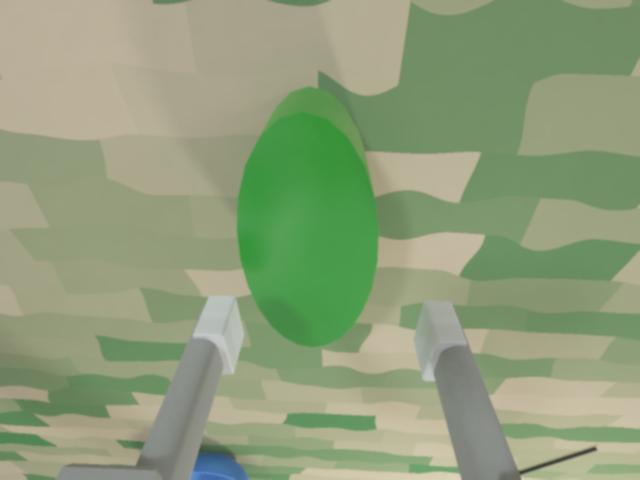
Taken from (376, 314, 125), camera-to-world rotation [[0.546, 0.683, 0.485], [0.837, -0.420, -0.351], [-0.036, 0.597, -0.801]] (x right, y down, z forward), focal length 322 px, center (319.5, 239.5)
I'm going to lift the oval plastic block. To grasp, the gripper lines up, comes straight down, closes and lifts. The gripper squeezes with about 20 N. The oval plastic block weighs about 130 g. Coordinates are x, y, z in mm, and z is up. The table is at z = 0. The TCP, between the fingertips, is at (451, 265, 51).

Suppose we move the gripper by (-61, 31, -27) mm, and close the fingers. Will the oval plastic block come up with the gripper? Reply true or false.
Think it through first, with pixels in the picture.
Open fingertips: (204, 92) and (416, 93)
Their height above the table: 24 mm
Way in: clear.
The fingers overlap it by 9 mm from their tips.
They meet a corner or a slope.
That's too steep for friction to hold.
Answer: false

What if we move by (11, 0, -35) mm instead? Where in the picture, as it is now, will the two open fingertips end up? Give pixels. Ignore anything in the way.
(274, 270) and (411, 273)

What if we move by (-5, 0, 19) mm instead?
(214, 357) and (424, 364)

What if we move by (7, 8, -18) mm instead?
(277, 285) and (433, 289)

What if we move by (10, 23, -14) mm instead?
(314, 281) and (480, 285)

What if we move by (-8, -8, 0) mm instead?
(207, 310) and (386, 315)

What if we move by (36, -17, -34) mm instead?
(277, 315) and (399, 318)
